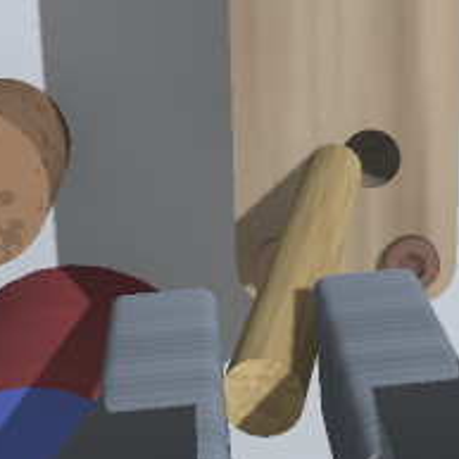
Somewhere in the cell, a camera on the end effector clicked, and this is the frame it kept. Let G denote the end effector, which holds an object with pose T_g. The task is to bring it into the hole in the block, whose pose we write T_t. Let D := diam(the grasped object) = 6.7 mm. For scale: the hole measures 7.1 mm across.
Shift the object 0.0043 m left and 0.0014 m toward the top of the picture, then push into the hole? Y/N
No. That move goes the wrong way. Tilt the object's rear end 5 degrees right, pivoting on its tip. Move the object 0.0043 m right and 0.0014 m toward the top of the picture. Then guide it straight in.
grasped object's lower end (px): [333, 171]
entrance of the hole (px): [370, 158]
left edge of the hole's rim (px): [340, 158]
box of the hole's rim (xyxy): [340, 129, 400, 188]
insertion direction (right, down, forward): [0.05, -0.37, 0.93]
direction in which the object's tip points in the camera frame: [0.15, -0.39, 0.91]
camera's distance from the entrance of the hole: 17.8 cm
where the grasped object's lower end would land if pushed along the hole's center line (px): [333, 170]
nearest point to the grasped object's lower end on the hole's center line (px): [370, 159]
